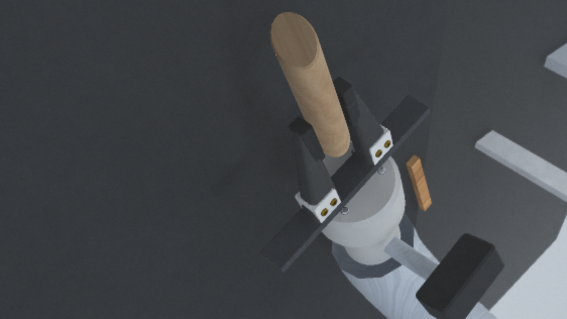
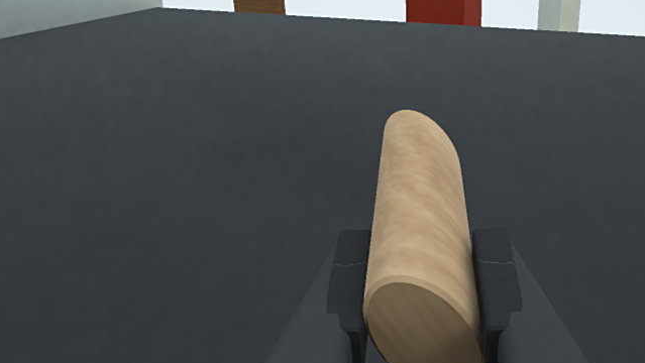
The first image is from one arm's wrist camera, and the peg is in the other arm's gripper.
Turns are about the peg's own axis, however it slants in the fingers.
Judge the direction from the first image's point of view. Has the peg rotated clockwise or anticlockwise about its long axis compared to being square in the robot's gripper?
Clockwise
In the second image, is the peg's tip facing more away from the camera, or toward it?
Away
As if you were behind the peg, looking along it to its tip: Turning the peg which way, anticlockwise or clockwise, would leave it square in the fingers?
Clockwise
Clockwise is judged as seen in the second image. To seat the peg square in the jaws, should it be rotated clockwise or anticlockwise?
Clockwise
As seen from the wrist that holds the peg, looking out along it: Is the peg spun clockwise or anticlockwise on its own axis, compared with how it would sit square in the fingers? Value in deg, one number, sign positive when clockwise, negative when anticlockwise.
-27
